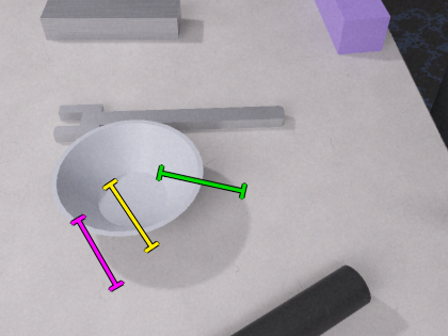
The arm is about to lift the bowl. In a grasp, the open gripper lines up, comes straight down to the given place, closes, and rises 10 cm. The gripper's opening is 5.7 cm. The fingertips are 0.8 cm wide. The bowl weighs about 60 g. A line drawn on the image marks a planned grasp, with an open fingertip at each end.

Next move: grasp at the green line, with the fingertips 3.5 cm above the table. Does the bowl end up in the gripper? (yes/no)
no
